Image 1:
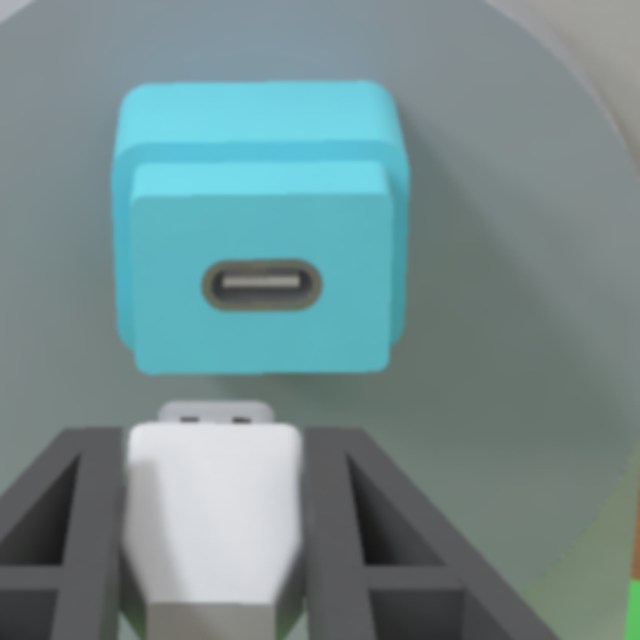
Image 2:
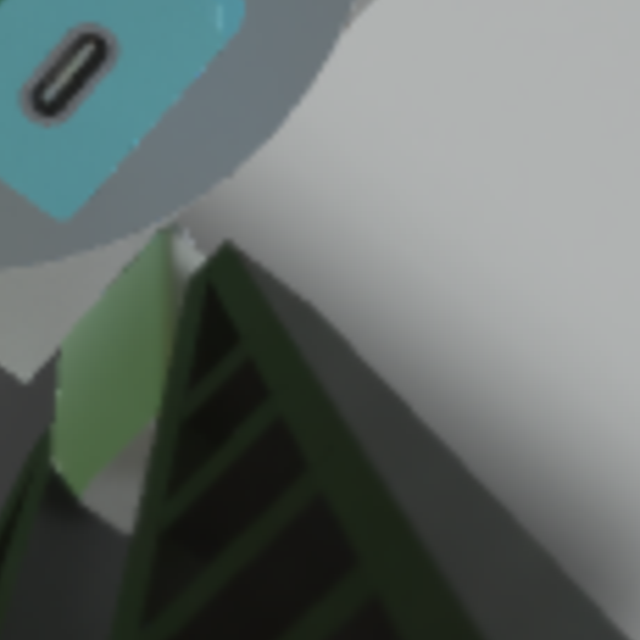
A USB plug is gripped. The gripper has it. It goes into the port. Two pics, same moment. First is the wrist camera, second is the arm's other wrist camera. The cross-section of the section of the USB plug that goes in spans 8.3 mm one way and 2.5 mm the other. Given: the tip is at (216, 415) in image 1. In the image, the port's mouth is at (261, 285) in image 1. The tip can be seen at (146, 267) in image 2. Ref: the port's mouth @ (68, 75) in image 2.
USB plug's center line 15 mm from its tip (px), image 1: (213, 518)
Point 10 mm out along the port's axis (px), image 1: (263, 331)
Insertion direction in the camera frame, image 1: [0.00, -0.49, 0.87]
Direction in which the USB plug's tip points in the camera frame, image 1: [0.01, -0.49, 0.87]
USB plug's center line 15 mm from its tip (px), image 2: (145, 365)
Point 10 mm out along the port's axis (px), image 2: (63, 116)
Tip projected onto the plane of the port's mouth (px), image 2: (149, 83)
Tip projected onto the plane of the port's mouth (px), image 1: (217, 223)
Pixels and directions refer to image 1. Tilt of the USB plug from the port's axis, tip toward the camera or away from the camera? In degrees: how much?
0°
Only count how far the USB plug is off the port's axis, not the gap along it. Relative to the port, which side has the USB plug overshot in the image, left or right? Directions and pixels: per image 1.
Left
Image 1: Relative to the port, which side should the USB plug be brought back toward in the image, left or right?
Right
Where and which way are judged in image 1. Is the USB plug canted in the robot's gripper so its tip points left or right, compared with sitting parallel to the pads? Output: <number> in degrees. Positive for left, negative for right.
-1
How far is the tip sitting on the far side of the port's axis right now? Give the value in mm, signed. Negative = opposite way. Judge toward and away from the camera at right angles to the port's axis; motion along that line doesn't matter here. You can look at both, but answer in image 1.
-5.9
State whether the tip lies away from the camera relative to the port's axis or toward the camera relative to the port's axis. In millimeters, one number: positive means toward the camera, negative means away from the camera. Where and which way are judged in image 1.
5.9
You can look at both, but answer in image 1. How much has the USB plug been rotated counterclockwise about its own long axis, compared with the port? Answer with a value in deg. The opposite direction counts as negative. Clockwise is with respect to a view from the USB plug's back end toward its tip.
-1
